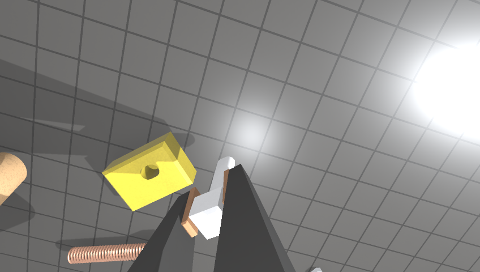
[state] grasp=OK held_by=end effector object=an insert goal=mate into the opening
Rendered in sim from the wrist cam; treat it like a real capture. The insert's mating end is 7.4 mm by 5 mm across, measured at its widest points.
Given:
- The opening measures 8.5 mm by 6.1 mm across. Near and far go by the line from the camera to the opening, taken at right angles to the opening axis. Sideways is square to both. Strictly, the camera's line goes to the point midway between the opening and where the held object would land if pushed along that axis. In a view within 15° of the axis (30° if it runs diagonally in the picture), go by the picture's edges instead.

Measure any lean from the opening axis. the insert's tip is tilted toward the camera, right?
yes

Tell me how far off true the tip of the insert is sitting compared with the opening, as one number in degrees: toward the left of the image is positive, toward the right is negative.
-2°

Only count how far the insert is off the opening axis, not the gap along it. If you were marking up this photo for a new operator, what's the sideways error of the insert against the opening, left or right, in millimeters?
Right, 27.5 mm

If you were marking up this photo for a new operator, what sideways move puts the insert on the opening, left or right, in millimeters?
Left, 27.5 mm

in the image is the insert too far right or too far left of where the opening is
too far right

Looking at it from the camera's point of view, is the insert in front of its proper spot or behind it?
front

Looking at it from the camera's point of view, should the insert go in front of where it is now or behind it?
behind
